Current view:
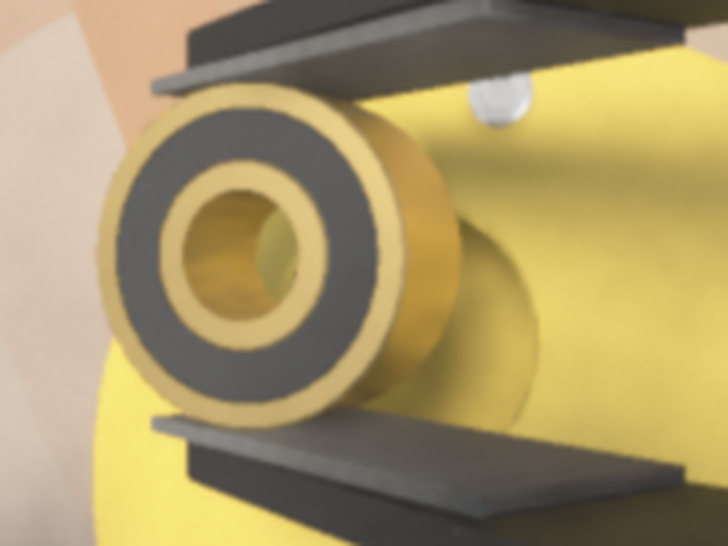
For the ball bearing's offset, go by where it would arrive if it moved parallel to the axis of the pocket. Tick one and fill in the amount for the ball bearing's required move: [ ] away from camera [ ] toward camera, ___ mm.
Toward camera, 0.6 mm
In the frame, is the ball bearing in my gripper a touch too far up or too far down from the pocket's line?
up
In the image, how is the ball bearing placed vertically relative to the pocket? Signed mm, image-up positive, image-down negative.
+7.1 mm
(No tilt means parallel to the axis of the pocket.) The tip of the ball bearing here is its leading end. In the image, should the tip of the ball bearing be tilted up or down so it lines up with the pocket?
down
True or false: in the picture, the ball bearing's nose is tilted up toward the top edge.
True
